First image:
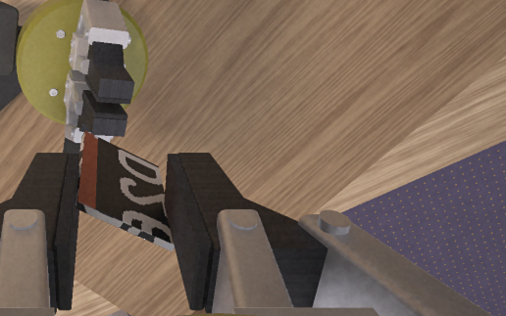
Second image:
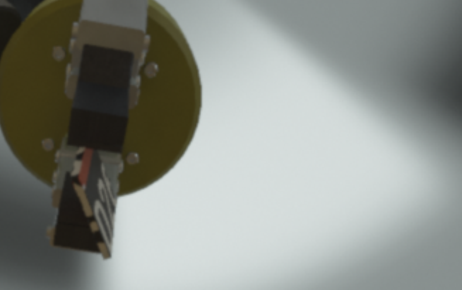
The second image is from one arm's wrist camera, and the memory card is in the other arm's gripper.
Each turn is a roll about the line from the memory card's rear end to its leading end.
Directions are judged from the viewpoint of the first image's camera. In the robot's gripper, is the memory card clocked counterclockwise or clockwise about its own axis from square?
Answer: Clockwise

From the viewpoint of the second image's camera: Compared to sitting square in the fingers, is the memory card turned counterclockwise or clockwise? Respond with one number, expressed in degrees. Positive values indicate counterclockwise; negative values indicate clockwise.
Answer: 28.6

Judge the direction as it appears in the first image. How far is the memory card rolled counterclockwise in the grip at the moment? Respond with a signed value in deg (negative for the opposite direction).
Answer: -28.6

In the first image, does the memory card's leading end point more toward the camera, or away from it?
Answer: Away
